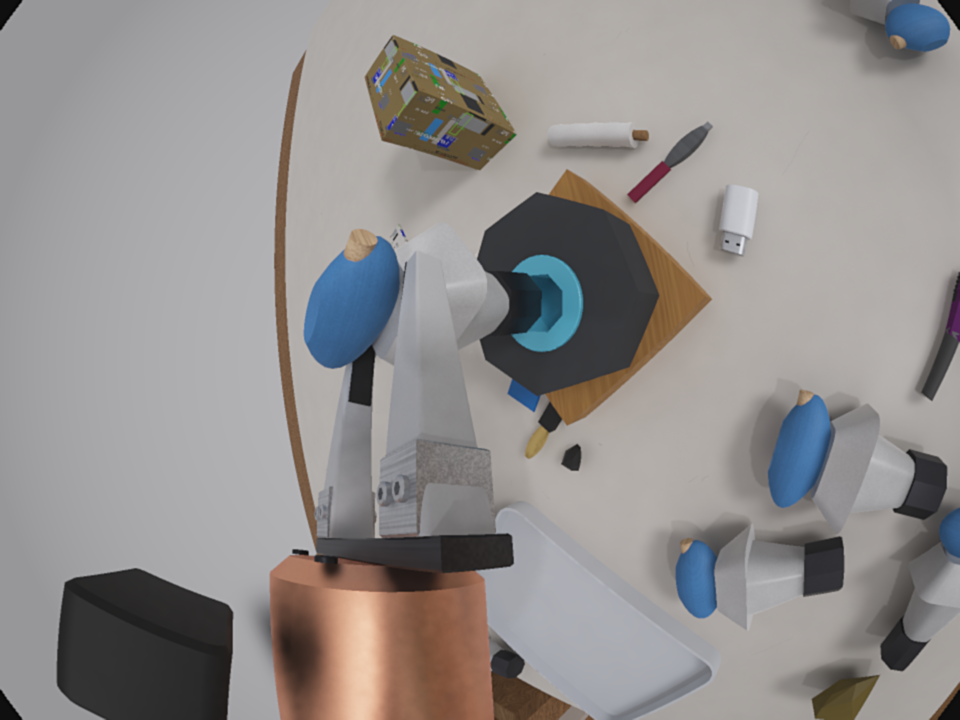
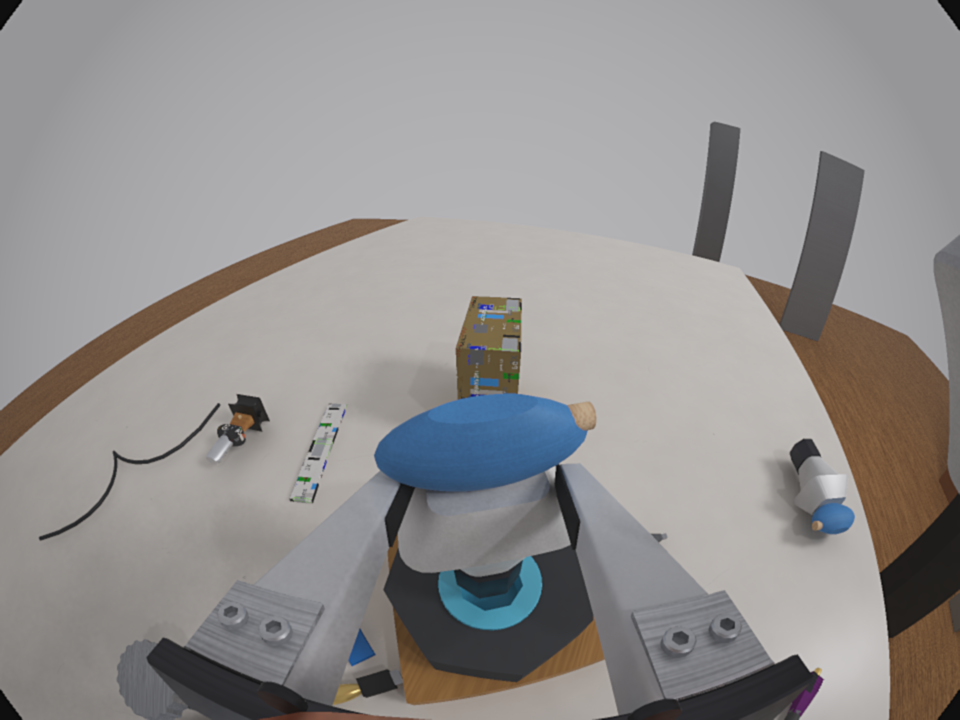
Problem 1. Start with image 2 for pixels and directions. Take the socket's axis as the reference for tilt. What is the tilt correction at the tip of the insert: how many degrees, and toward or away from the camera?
1.9° toward the camera

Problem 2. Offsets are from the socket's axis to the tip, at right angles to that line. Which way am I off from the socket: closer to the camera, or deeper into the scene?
Deeper into the scene.

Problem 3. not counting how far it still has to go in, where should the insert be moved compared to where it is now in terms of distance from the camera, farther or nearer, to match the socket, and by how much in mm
nearer, 1.3 mm

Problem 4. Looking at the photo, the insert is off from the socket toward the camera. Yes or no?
No

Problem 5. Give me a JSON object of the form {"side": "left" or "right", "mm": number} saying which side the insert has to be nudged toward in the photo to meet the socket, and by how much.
{"side": "right", "mm": 2.1}

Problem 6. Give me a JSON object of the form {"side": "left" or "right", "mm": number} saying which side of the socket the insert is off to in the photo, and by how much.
{"side": "left", "mm": 2.1}
